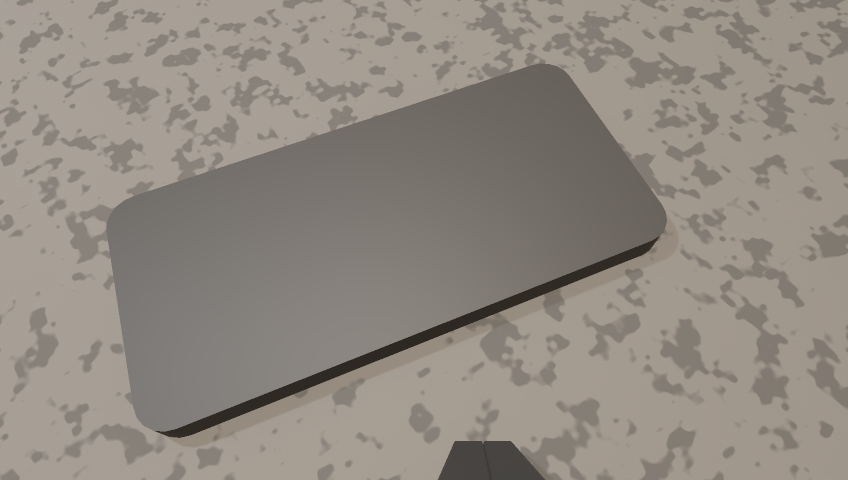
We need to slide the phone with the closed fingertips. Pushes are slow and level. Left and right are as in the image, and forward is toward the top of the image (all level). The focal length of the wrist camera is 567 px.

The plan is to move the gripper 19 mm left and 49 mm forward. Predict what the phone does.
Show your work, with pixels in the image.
The push goes from (482, 454) to (407, 272).
In the image, it goes mostly up.
The center of mass is at (384, 225).
The push's line passes through the center of mass.
Pushing up, through the center of mass, slides it with almost no turn.
Answer: It slides along with almost no turn.

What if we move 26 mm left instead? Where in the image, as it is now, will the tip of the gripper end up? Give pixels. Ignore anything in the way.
(378, 454)

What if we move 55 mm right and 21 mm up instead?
(751, 438)
